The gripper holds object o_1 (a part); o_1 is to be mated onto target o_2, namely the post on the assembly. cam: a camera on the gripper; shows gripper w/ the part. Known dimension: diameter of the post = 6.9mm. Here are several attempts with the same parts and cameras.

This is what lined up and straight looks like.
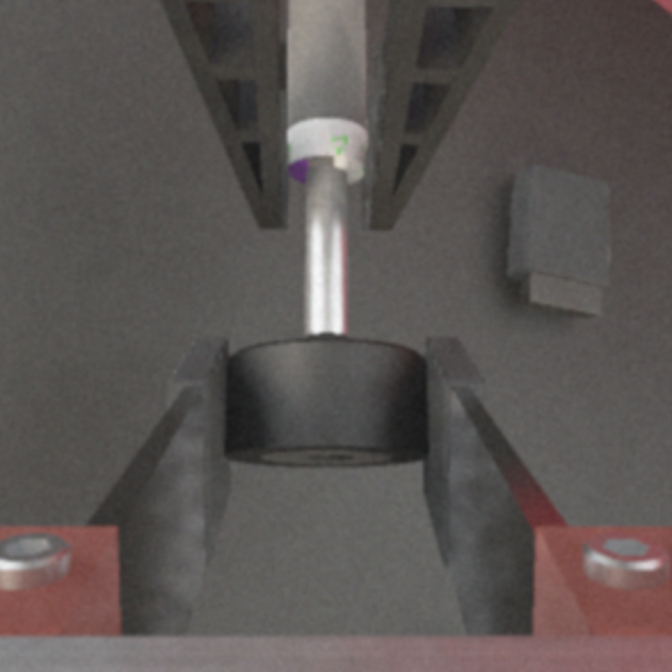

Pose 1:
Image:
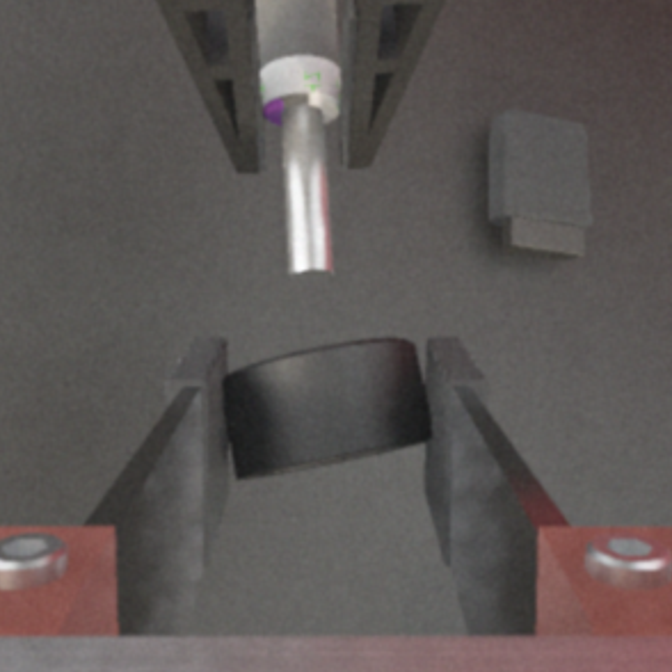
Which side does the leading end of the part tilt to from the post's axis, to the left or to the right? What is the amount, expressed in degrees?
7.9° left
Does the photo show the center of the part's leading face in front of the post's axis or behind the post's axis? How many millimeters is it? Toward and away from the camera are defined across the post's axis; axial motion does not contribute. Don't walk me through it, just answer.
3 mm behind
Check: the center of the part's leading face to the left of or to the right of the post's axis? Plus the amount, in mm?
0 mm
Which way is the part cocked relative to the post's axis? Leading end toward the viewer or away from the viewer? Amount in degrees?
2.4° toward
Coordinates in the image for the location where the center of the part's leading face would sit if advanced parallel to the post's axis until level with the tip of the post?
(311, 279)
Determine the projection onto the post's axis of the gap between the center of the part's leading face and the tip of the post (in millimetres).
13

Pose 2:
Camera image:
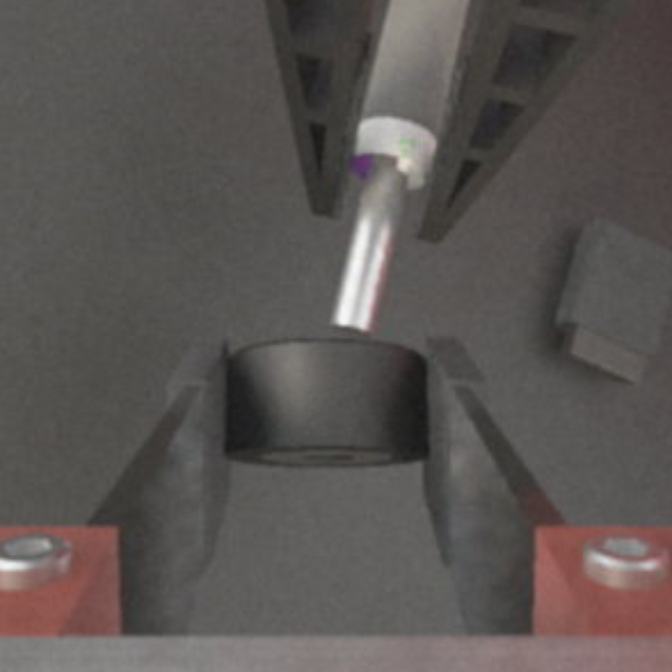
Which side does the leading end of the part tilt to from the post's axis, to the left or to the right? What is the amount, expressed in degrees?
13.4° left
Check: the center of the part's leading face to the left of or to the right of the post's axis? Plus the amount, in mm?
3 mm left
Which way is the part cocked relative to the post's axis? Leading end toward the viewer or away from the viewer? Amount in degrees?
0.3° toward
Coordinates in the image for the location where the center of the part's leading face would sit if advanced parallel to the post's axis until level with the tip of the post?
(334, 326)
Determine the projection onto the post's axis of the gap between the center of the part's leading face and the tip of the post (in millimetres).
5

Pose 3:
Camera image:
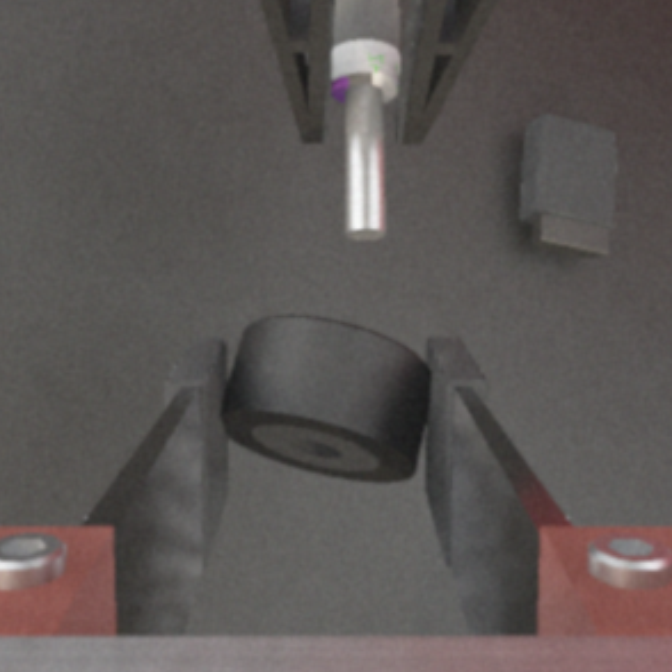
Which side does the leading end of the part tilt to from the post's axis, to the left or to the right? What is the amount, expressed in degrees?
13.6° right
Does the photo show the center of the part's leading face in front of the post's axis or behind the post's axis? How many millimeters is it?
11 mm in front
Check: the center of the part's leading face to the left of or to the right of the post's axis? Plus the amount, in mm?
5 mm left
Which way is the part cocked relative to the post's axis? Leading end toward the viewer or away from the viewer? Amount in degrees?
8.9° away
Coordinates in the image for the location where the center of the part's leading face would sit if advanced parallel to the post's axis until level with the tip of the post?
(338, 213)
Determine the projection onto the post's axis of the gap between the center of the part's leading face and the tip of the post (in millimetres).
24
